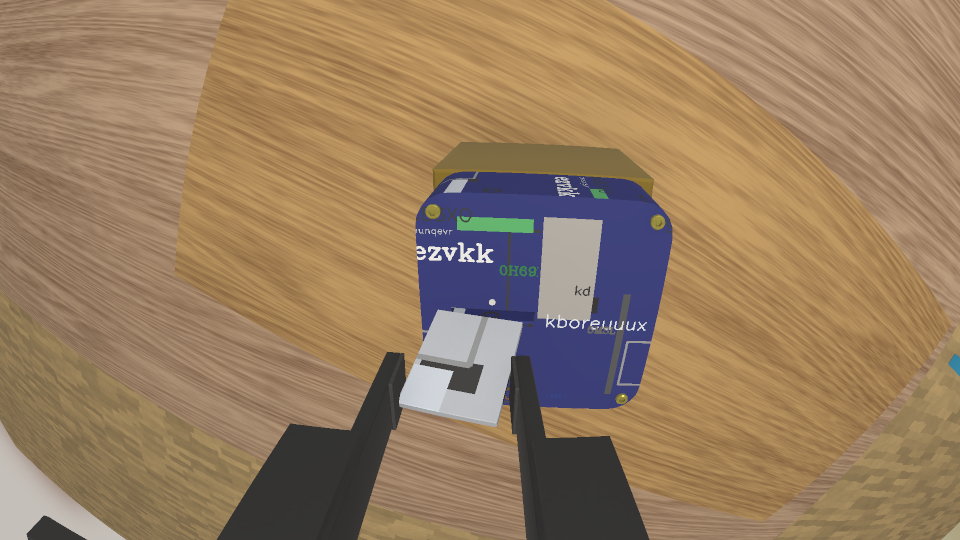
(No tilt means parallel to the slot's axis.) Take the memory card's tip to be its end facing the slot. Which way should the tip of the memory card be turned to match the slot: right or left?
Left

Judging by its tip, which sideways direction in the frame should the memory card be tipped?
Left

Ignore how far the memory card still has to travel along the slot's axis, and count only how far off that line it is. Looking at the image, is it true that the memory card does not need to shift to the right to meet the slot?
No

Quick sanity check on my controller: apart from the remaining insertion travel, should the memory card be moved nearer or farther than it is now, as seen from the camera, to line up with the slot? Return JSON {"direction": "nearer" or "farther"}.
{"direction": "farther"}

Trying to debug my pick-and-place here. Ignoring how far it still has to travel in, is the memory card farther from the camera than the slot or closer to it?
Closer

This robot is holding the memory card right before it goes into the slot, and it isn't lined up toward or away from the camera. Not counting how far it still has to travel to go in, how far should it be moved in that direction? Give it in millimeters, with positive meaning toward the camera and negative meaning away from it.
-5.8 mm

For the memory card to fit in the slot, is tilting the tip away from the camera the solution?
Yes
